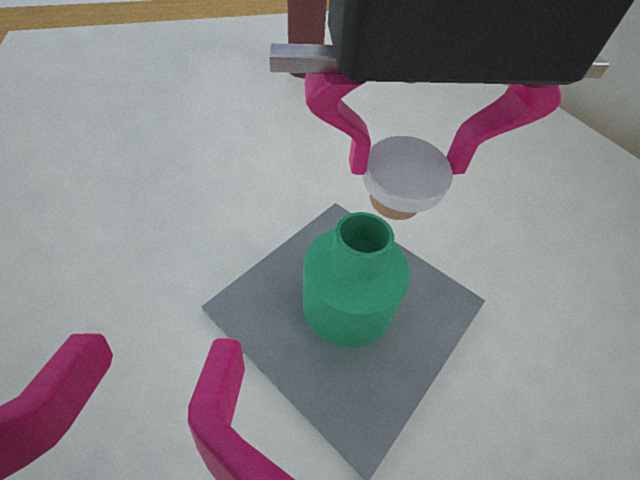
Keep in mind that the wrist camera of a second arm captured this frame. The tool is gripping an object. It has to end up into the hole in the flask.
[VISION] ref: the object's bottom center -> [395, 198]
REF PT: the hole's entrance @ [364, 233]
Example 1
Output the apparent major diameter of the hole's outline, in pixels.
50 px
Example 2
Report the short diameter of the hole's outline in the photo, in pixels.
37 px
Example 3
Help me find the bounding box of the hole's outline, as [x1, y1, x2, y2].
[339, 215, 389, 252]
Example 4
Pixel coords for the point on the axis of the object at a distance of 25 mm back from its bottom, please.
[408, 167]
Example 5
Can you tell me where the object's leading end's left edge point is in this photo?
[370, 191]
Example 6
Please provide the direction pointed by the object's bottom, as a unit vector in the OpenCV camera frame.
[-0.05, 0.50, 0.86]
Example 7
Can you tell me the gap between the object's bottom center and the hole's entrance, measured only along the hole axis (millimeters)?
31 mm
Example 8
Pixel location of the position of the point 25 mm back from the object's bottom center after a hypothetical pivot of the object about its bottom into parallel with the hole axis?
[406, 161]
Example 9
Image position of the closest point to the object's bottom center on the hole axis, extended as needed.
[373, 196]
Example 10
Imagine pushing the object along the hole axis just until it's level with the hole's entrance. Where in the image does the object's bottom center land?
[384, 234]
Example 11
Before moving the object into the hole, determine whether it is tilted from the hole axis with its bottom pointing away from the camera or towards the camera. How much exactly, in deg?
Away, 9°
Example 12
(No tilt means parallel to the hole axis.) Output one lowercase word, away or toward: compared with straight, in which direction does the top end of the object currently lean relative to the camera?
toward
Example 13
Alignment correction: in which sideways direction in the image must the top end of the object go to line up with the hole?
Left
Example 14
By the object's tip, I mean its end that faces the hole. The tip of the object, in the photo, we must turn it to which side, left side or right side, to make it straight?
right
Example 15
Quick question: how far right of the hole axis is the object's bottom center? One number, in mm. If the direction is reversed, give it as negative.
12
